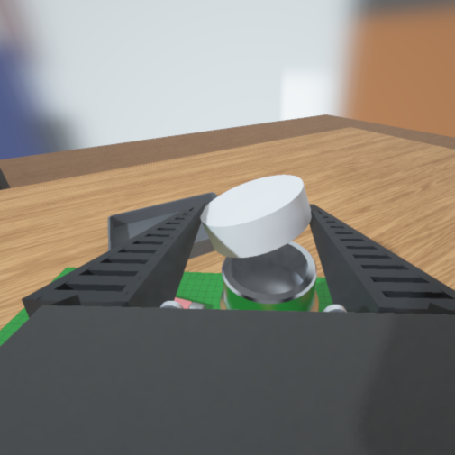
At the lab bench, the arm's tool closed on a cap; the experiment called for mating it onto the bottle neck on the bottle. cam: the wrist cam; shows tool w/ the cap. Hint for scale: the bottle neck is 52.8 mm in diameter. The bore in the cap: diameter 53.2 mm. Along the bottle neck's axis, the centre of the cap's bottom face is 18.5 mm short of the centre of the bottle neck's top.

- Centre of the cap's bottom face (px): [261, 225]
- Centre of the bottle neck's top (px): [268, 263]
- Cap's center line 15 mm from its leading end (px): [252, 201]
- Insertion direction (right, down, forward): [0.02, 0.89, 0.46]
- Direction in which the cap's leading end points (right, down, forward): [0.32, 0.88, 0.35]
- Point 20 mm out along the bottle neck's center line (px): [268, 233]
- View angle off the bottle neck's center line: 48 degrees
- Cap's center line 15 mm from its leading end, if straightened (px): [260, 201]
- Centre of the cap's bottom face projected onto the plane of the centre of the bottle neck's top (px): [261, 251]
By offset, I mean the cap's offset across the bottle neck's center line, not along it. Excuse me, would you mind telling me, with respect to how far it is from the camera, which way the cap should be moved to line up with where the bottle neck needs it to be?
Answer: Nearer the camera
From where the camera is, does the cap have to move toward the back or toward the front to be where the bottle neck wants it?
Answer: front
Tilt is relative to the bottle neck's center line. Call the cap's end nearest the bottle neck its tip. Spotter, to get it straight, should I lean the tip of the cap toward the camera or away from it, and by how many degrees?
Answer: Away from the camera, 5°
